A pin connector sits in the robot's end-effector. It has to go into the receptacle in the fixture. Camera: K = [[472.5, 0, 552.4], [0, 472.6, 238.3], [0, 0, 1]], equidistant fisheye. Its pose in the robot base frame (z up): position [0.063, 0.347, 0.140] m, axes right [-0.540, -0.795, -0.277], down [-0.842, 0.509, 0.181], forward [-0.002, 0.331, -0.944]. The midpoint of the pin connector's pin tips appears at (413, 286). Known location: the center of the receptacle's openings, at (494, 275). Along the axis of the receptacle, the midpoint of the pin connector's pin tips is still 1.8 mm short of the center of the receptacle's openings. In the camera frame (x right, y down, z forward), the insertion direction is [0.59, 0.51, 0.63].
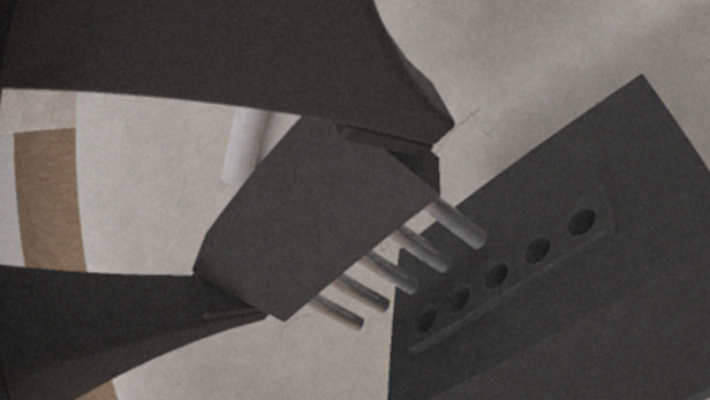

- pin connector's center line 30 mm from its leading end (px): (273, 195)
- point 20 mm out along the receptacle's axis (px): (394, 203)
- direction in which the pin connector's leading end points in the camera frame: [0.55, 0.50, 0.67]
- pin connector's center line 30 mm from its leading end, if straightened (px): (272, 193)
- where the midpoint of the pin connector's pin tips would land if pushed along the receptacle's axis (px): (420, 290)
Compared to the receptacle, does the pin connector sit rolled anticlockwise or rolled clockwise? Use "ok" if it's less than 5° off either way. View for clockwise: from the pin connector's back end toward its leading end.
ok
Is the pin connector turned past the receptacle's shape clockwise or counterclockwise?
counterclockwise
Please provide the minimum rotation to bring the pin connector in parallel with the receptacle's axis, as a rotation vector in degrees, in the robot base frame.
[-1, 3, 2]
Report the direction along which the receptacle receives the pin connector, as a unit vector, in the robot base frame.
[-0.75, 0.00, -0.66]
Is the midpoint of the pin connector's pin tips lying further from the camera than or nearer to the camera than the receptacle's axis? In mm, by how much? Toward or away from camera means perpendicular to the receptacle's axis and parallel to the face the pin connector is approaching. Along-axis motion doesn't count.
further, 16.7 mm
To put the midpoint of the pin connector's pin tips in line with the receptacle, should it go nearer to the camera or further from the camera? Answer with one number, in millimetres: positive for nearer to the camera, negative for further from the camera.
16.7
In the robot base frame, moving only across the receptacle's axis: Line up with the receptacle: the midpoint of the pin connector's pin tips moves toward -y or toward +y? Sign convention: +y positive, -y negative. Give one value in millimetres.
-17.5
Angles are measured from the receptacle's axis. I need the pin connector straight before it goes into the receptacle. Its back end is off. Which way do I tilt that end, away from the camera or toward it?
Away from the camera.
